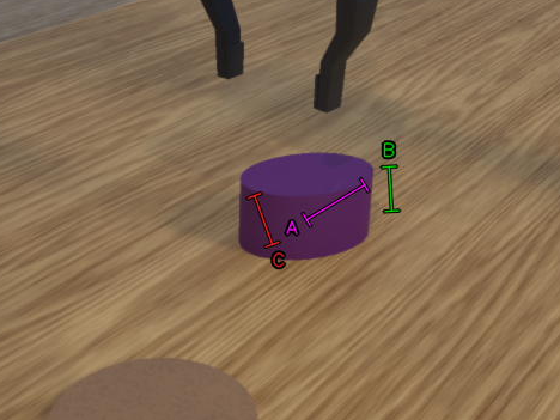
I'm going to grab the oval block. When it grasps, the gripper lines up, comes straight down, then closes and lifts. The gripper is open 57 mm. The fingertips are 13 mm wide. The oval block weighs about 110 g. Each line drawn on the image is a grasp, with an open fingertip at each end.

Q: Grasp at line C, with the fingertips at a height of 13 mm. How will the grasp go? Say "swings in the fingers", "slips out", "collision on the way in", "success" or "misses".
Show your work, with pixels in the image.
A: Open fingertips: (254, 195) and (272, 244)
Way in: clear.
The fingers overlap it by 26 mm from their tips.
Width at the pads: 44 mm
Once gripped, the pads press on it about 20° from head-on.
Weight: about 110 g
Center of mass: (306, 204), 25 mm horizontally from the middle of where it's gripped
The pads can hold that.
Answer: success
